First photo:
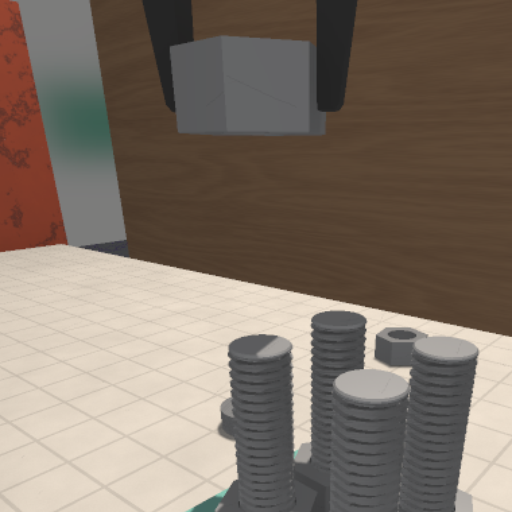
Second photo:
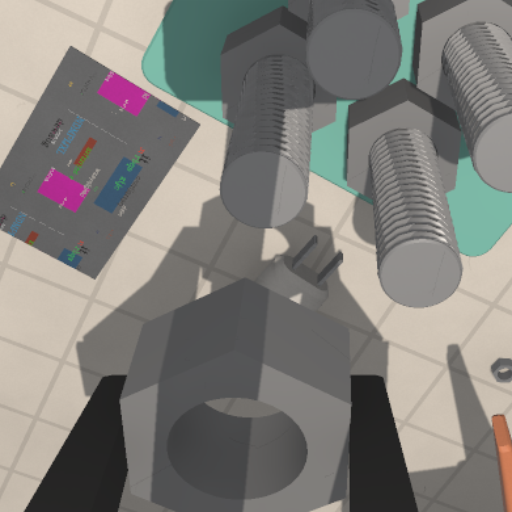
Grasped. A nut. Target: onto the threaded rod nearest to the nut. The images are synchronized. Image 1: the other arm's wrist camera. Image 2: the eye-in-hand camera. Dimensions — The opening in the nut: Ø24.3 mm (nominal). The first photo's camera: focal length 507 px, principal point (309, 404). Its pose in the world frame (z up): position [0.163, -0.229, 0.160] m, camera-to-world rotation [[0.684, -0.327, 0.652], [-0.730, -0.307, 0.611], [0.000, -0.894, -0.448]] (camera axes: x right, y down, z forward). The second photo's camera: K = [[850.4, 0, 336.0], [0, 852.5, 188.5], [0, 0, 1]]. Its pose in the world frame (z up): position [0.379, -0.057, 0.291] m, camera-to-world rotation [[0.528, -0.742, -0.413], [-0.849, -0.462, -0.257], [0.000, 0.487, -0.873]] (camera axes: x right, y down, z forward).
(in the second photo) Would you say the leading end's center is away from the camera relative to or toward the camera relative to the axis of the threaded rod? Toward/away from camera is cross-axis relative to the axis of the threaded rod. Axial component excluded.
away
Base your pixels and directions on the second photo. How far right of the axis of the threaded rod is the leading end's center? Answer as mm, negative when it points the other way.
2.2
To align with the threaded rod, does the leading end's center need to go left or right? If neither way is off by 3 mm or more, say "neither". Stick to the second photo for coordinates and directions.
neither
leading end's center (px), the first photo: (254, 134)
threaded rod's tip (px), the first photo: (260, 344)
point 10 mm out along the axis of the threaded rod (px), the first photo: (259, 317)
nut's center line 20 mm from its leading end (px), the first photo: (251, 52)
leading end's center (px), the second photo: (247, 371)
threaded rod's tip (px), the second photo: (263, 192)
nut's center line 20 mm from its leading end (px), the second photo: (237, 449)
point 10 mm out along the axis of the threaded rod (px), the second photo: (260, 211)
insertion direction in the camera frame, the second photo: [0.00, -0.49, 0.87]
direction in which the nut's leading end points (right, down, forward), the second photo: [0.00, -0.49, 0.87]
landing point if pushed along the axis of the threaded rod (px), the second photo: (270, 199)
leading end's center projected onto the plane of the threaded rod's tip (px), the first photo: (263, 346)
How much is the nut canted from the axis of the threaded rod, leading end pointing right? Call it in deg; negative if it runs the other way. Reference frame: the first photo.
0
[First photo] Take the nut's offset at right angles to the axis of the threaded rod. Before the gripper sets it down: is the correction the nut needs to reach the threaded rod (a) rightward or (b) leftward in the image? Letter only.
b
